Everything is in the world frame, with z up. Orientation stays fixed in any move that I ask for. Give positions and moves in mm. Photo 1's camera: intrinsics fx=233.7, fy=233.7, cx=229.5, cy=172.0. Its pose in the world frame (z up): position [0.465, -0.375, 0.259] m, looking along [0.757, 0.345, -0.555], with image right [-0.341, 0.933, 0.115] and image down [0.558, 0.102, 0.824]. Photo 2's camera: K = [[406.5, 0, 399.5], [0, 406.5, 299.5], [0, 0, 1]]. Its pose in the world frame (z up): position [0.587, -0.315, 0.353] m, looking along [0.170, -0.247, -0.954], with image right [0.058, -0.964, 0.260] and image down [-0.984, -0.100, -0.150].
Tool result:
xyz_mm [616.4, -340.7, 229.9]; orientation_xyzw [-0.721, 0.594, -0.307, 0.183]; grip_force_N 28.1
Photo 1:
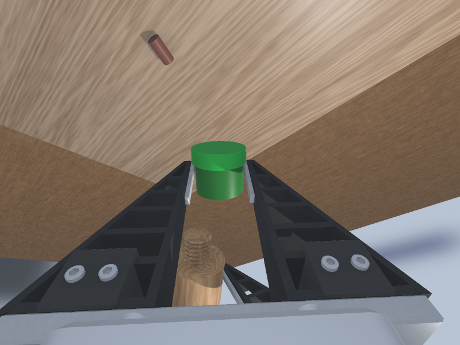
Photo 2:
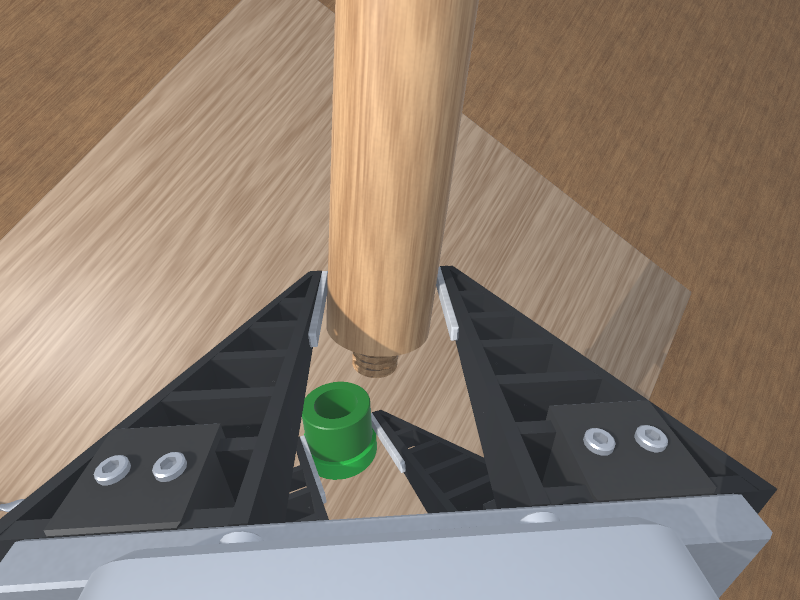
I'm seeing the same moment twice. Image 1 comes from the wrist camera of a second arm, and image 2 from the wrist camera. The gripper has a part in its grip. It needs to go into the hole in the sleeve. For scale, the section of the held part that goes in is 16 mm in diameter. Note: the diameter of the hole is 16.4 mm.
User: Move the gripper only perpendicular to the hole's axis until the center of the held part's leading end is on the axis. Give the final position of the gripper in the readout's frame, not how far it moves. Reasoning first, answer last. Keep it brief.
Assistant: Now at [616.4, -340.7, 229.9]
Move by [1.7, 14.6, -8.0]
x: 616.4 + 1.7 = 618.1
y: -340.7 + 14.6 = -326.1
z: 229.9 - 8.0 = 221.9
Answer: [618.1, -326.1, 221.9]
